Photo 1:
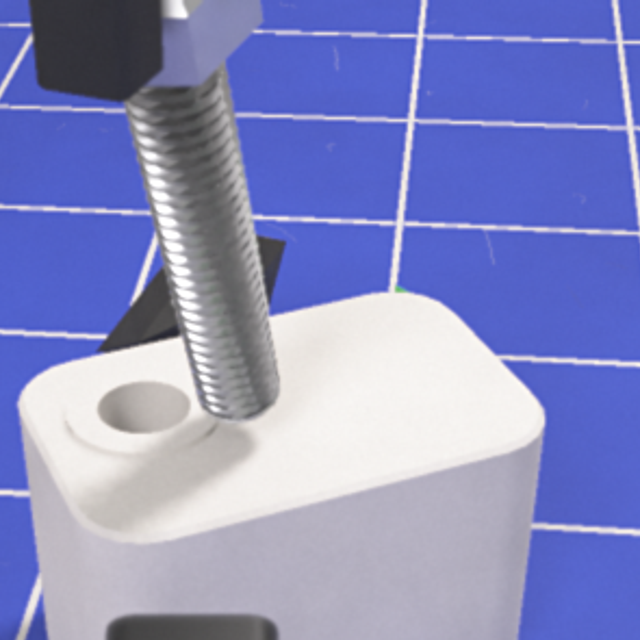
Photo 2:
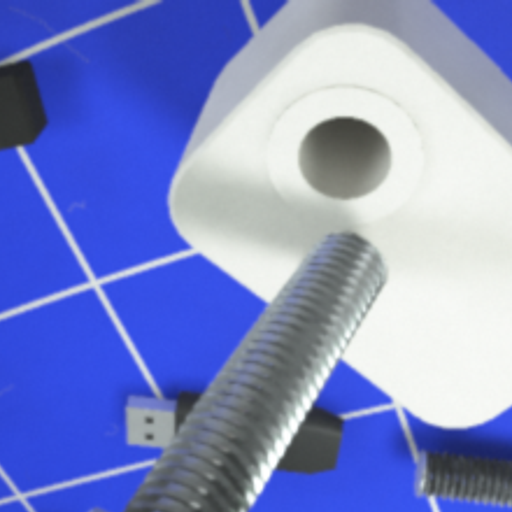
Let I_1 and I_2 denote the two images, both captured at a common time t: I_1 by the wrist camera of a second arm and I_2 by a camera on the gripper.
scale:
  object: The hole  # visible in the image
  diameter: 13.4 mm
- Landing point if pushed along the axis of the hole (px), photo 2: (351, 245)
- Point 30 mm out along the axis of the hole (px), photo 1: (131, 214)

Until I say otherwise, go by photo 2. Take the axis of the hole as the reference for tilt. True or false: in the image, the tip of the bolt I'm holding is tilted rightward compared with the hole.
True

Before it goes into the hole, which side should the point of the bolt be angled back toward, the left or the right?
It should be angled back toward the left.

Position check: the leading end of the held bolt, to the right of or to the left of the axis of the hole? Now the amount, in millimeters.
2 mm right

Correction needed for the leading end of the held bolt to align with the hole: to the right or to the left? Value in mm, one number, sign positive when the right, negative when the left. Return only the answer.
-2

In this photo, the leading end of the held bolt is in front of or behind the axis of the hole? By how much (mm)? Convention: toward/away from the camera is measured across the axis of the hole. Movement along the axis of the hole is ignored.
14 mm behind
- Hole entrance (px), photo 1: (143, 406)
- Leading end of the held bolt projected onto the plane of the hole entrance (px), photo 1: (239, 426)
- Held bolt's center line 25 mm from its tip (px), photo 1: (212, 266)
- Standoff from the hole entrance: 6 mm
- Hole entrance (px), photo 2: (344, 158)

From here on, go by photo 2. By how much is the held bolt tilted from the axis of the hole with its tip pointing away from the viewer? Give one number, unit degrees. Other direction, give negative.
-2

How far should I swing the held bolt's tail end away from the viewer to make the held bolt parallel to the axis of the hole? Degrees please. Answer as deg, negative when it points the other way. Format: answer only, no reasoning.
-2
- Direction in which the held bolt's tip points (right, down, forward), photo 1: [0.14, 0.52, 0.84]
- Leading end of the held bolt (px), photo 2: (350, 264)
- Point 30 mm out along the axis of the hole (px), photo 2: (336, 266)
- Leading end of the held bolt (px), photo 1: (239, 392)
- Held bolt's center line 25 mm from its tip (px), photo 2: (282, 364)

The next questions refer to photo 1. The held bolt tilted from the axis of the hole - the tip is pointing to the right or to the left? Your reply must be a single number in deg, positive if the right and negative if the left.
7

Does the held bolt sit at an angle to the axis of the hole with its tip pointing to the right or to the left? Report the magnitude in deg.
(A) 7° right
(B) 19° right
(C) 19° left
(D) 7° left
A
